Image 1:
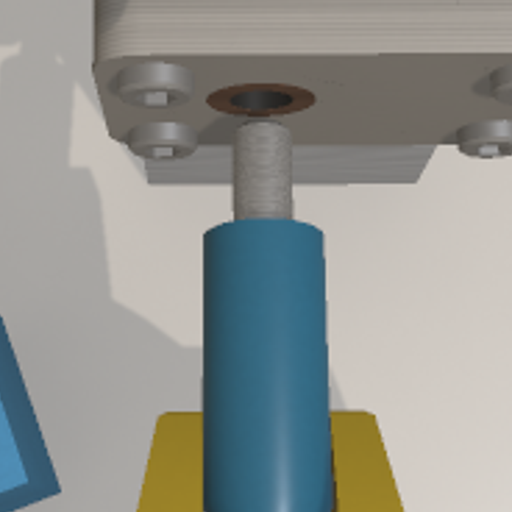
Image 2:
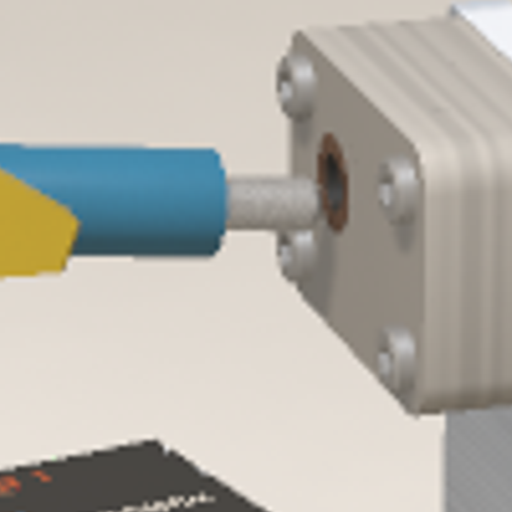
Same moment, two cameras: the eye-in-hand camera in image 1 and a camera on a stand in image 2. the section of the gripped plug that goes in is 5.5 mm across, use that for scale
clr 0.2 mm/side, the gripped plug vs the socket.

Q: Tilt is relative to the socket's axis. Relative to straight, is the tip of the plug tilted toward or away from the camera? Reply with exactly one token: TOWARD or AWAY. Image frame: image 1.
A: AWAY
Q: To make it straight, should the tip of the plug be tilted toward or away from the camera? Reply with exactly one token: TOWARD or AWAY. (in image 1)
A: TOWARD
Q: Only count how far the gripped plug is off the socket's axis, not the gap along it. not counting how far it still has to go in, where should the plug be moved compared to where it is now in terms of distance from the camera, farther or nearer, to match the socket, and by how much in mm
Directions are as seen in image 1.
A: nearer, 2.1 mm
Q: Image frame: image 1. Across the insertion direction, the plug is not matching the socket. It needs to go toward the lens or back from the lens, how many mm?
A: Toward the lens, 2.1 mm.
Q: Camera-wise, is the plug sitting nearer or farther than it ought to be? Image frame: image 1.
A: farther
